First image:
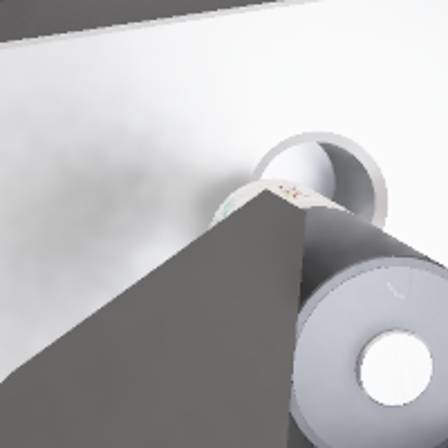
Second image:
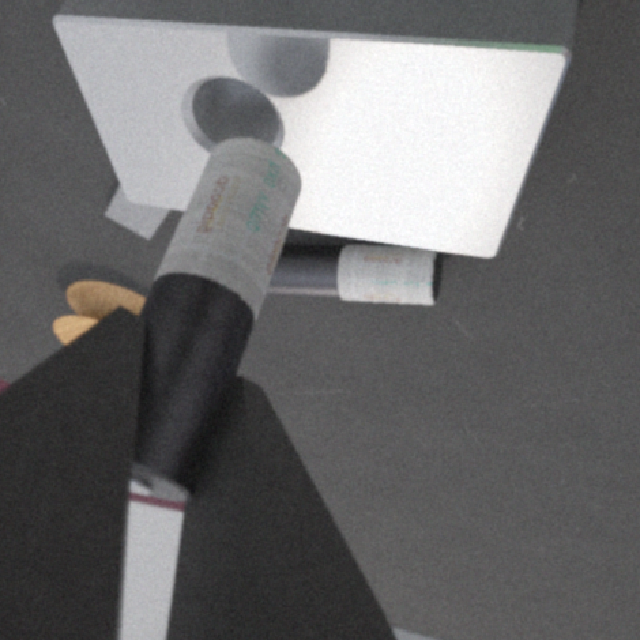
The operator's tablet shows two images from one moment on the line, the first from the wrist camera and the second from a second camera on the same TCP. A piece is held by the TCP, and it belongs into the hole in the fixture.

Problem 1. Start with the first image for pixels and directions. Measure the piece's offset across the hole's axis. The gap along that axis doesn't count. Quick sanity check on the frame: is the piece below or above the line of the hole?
Below

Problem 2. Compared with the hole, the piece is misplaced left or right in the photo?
Left
